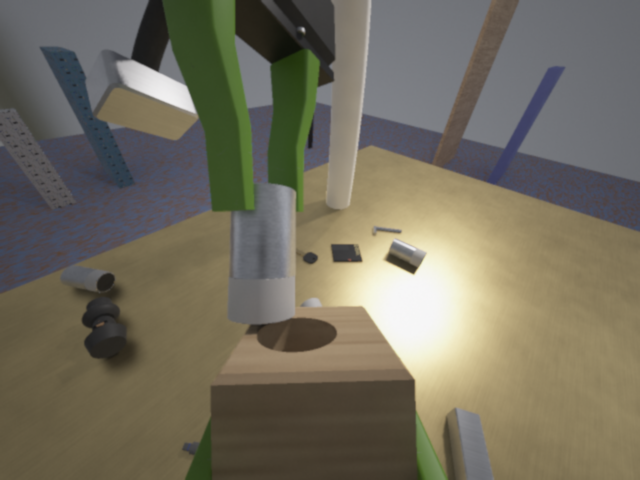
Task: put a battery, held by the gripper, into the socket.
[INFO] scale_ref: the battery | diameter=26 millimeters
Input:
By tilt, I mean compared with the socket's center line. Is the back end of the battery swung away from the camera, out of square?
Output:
Yes
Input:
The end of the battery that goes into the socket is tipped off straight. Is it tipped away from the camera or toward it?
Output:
toward
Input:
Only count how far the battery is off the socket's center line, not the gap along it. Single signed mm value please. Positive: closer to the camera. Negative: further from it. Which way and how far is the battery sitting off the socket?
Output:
-14.0
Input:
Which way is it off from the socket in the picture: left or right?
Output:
Left
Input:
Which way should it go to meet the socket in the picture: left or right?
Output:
Right
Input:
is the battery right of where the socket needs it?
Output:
no
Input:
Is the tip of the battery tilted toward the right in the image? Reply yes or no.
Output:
no
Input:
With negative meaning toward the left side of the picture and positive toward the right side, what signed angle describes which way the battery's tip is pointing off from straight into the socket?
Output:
-1.9°
